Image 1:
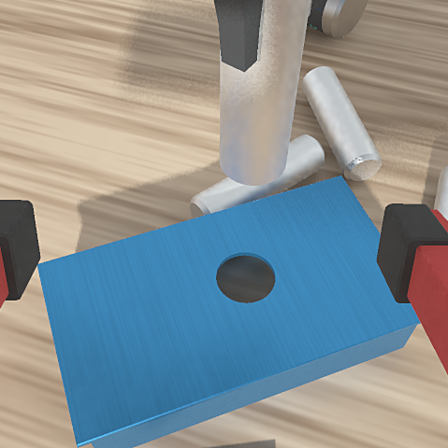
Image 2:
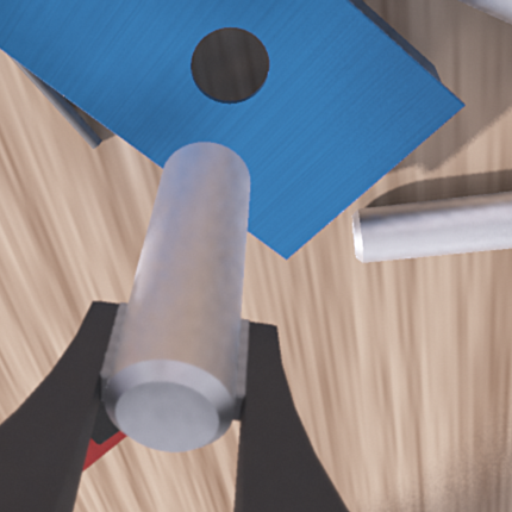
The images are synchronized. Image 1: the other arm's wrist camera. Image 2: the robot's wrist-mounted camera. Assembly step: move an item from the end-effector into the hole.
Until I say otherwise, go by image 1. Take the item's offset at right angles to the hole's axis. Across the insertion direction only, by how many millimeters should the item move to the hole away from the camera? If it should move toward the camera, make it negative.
+1.3 mm
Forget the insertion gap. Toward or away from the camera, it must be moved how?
Away from the camera
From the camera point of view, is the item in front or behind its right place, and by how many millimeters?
In front, 1.3 mm
